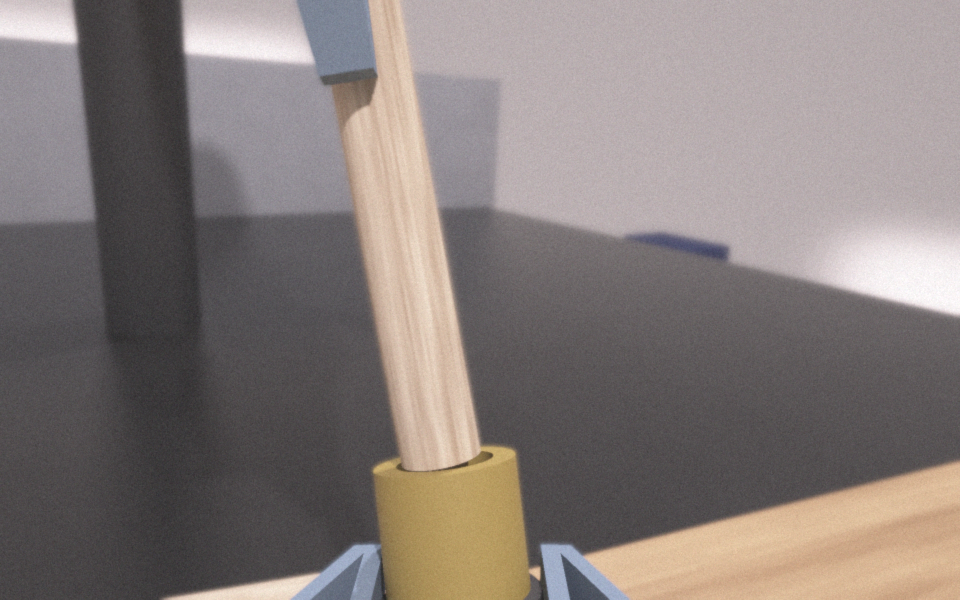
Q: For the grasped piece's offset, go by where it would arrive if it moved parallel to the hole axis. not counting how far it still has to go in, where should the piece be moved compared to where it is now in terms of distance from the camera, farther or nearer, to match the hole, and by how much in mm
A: farther, 1.4 mm

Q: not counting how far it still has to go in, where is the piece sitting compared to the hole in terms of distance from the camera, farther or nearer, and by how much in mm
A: nearer, 1.4 mm

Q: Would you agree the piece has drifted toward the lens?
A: Yes

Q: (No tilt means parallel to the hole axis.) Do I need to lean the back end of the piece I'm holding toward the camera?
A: No.

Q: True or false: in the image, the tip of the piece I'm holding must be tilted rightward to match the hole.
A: False

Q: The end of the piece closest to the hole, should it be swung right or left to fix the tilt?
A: It should be swung left.
